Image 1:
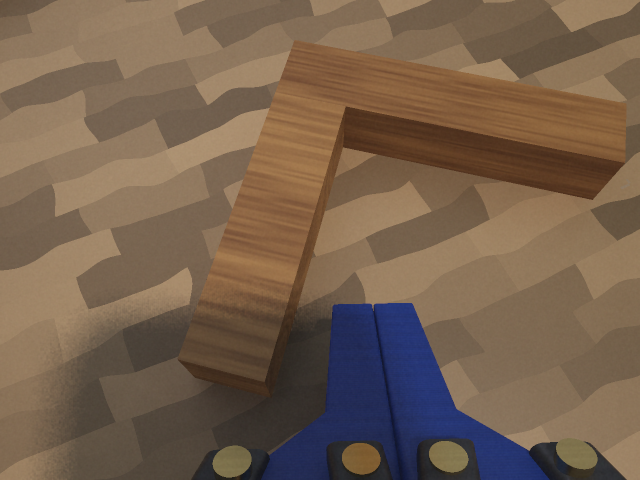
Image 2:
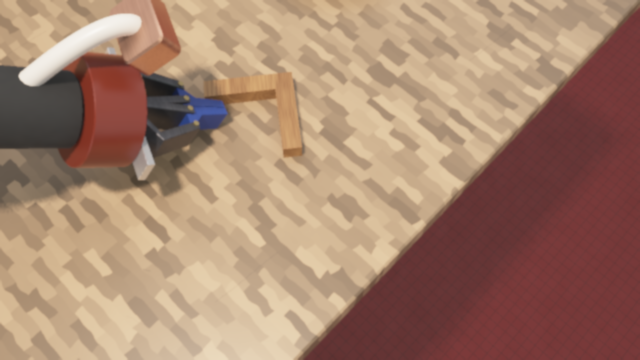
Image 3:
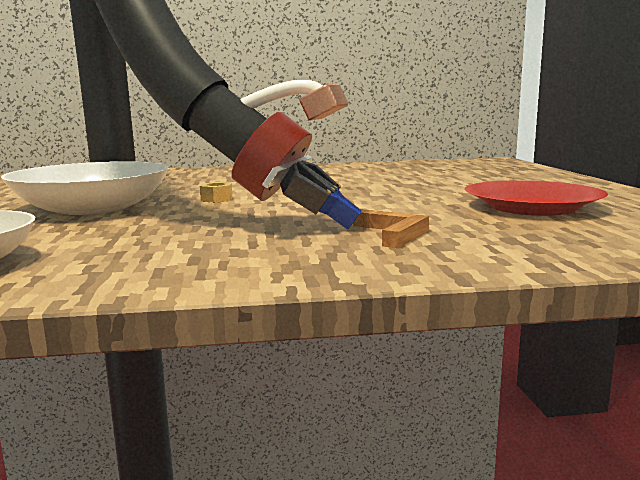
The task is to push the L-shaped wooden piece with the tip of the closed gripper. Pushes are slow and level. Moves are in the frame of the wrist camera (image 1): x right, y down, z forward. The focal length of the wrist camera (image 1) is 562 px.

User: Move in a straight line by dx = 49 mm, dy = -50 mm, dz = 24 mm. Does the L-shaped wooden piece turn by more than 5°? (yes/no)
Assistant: yes
